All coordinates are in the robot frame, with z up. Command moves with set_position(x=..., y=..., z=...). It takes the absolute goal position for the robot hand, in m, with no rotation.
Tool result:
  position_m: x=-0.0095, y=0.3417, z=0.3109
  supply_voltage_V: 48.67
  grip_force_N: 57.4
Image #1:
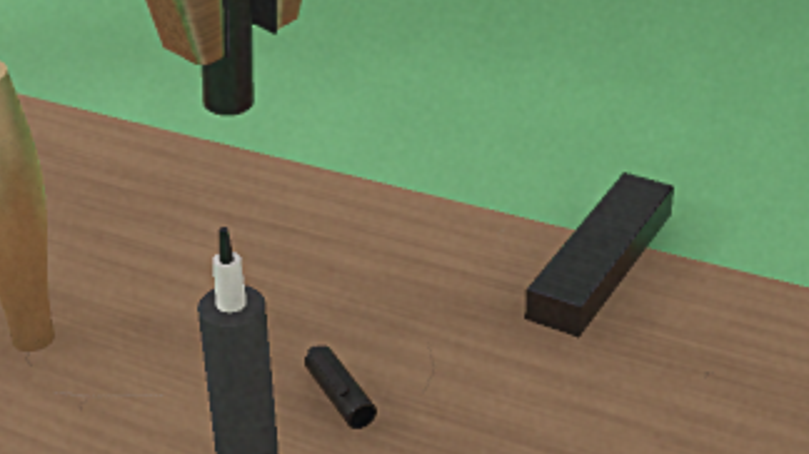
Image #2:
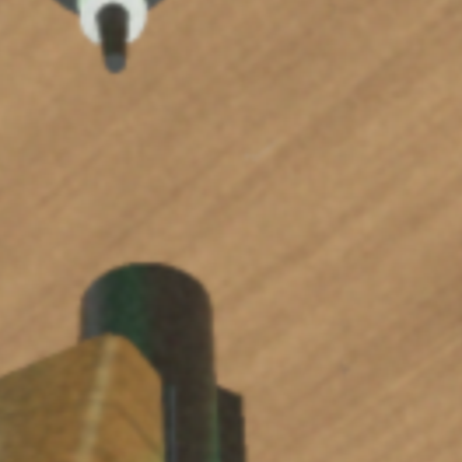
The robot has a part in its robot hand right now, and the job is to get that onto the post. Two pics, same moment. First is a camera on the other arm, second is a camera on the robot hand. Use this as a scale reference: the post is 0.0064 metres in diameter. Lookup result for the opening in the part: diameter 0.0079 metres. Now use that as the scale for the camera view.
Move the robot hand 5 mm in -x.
set_position(x=-0.0145, y=0.3417, z=0.3109)

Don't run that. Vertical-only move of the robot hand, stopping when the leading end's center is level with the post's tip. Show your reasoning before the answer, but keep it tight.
Now at x=-0.0095, y=0.3417, z=0.3109
Move by x=0.0000, y=0.0000, z=-0.0280
x: -0.0095 + 0.0000 = -0.0095
y: 0.3417 + 0.0000 = 0.3417
z: 0.3109 - 0.0280 = 0.2829
So: set_position(x=-0.0095, y=0.3417, z=0.2829)
